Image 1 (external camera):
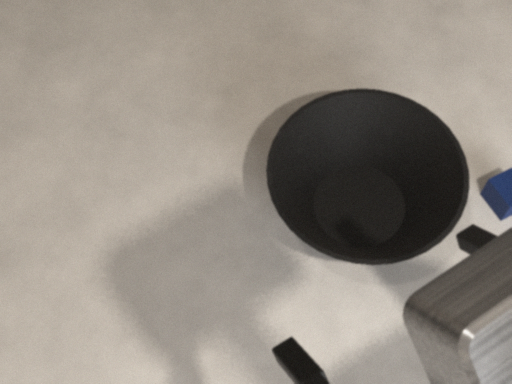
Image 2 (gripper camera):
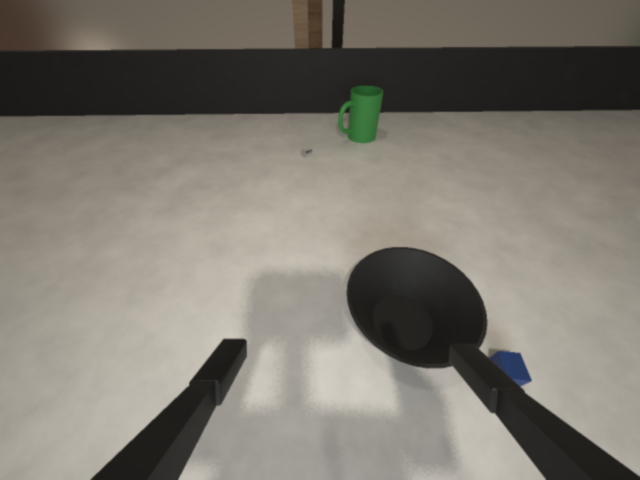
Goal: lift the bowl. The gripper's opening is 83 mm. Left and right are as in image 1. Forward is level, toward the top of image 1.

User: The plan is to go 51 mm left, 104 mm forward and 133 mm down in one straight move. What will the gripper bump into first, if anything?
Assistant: Nothing
